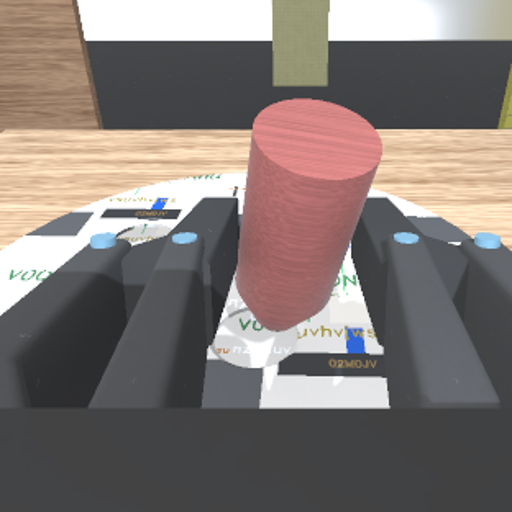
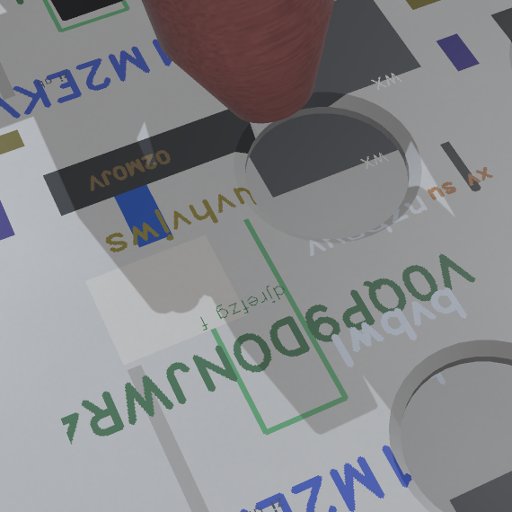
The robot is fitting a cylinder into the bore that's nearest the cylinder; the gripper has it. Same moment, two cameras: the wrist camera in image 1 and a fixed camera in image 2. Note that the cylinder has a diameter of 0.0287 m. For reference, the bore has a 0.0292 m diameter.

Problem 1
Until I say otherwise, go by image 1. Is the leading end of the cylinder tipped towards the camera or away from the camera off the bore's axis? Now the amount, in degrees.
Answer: Away, 16°

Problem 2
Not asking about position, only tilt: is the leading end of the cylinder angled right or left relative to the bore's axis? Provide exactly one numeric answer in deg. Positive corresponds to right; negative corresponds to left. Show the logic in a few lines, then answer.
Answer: Leading end at x=276, y=311
50 mm back along its center line: x=303, y=198
If it were straight, that would be at x=273, y=168
The difference has a component of 26.6 px right
At about 3.92 px/mm, that's 26.6 / 3.92 = 6.8 mm
Its top leans asin(6.8 / 50) = 8° that way, so its leading end points left
Final answer: -8

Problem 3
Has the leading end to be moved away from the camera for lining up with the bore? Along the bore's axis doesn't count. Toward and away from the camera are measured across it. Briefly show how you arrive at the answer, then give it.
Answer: Image 1: leading end at x=276, y=311, bore at x=256, y=330
Image 2: leading end at x=271, y=93, bore at x=327, y=164
Let g be the gap along the axis, d the offset away from image 1's camera, and s the offset to the right in image 1
s ≈ 7.0 mm
In image 1 it looks 5.4 mm out along the axis: 0.72 g + 0.7 d - 0.02 s = 5.4
In image 2 it looks 10.8 mm out along the axis: 0.6 g - 0.63 d - 0.49 s = 10.8
Solving: g = 15.4 mm, d = -7.9 mm
Final answer: Yes
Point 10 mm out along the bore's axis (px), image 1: x=254, y=308
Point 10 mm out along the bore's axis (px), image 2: x=331, y=128
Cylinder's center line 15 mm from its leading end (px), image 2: x=248, y=22
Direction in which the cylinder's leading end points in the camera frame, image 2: [0.25, 0.64, 0.72]
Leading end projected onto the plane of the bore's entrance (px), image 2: x=270, y=150
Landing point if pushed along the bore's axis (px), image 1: x=277, y=346
